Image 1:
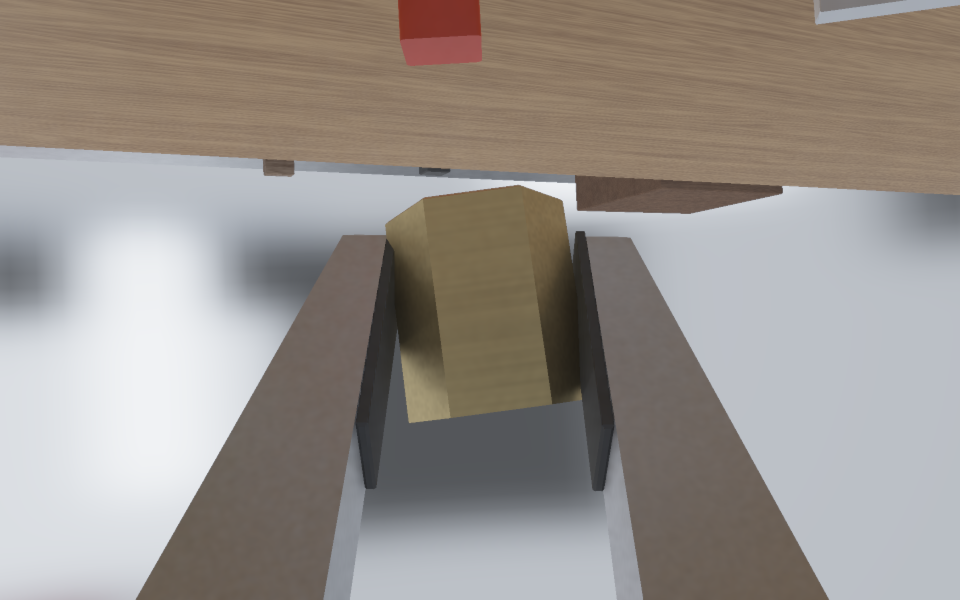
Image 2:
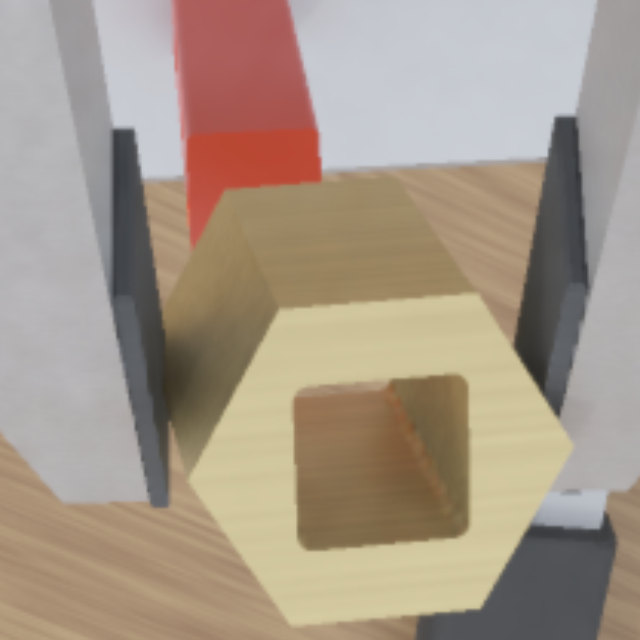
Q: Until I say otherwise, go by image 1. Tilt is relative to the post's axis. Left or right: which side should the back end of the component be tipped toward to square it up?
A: Left
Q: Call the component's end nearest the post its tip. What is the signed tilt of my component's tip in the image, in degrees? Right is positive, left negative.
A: -4°
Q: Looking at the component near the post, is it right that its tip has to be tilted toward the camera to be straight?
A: Yes
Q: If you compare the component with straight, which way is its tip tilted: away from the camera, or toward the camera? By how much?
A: Away from the camera, 5 degrees
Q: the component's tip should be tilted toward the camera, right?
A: yes
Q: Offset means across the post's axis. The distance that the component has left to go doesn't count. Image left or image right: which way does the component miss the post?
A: Image right
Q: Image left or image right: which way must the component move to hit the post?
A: Image left
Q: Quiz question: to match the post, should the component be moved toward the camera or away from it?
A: Toward it
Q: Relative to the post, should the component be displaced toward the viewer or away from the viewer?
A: Toward the viewer
